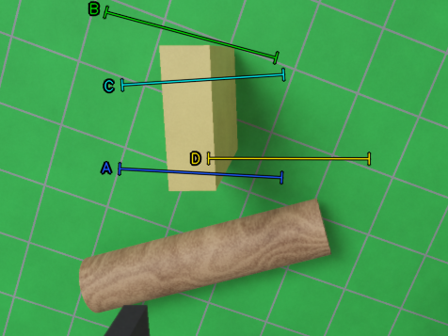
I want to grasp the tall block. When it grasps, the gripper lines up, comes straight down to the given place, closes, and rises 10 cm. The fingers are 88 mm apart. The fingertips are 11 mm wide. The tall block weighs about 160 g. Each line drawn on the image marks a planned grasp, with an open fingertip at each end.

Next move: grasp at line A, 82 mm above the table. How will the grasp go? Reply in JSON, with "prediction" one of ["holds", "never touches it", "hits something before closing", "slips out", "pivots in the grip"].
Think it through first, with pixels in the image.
Open fingertips: (119, 168) and (281, 177)
Way in: clear.
The fingers overlap it by 30 mm from their tips.
Width at the pads: 22 mm
Once gripped, the pads press on it head-on.
Weight: about 160 g
Center of mass: (206, 108), 33 mm horizontally from the middle of where it's gripped
The pads can hold that.
Answer: {"prediction": "holds"}
